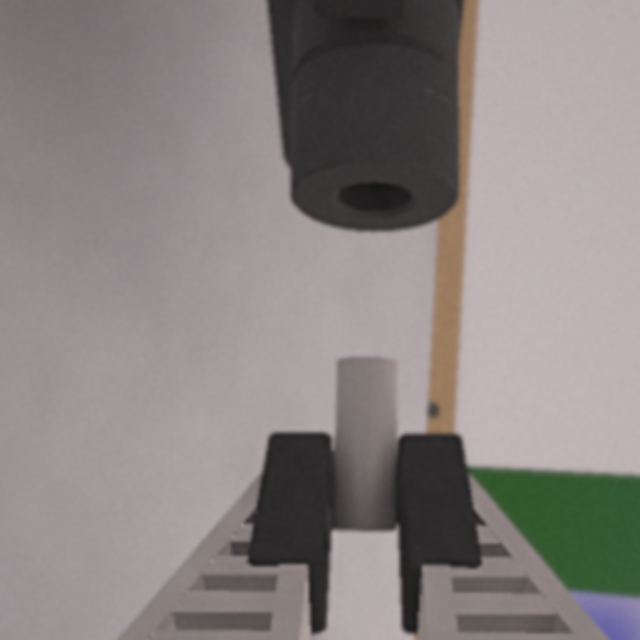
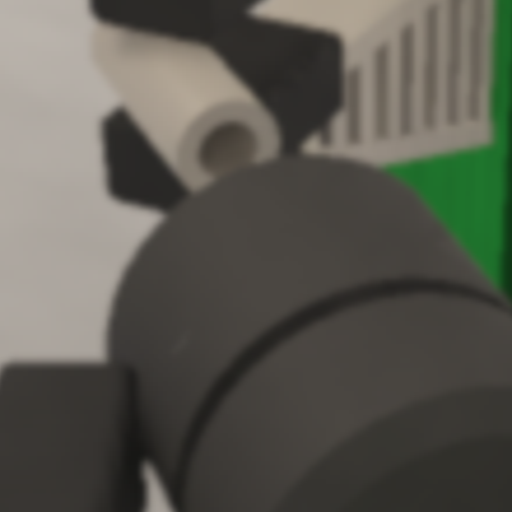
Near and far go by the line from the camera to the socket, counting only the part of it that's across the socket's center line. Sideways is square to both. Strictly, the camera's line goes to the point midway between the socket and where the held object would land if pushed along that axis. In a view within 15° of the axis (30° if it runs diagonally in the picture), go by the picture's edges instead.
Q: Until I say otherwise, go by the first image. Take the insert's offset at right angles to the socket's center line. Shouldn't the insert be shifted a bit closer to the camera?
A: No
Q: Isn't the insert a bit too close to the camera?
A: Yes
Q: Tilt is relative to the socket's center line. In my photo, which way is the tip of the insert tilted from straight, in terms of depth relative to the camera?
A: Toward the camera
